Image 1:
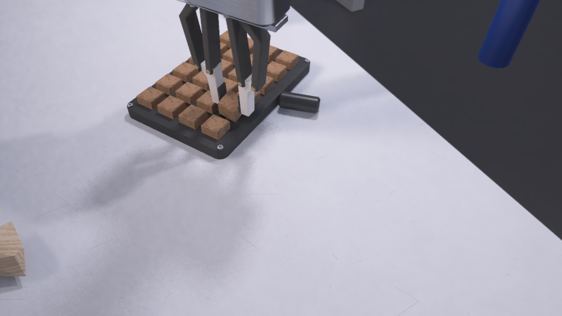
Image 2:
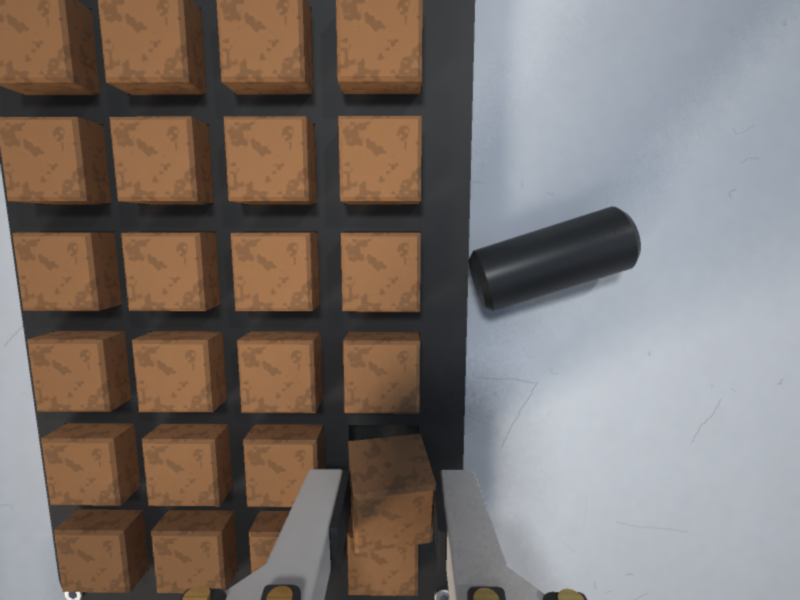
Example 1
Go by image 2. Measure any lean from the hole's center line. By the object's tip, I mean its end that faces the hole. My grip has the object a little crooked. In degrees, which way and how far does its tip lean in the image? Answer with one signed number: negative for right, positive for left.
12°
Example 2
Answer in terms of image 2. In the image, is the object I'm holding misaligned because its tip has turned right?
No
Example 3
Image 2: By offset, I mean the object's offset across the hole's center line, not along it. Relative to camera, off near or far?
Near
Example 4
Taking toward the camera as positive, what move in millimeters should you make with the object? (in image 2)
-0.8 mm
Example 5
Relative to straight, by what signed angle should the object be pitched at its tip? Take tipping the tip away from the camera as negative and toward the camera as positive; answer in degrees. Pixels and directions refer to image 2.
-14°
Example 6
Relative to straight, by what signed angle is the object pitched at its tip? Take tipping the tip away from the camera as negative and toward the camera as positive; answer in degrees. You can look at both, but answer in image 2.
+14°
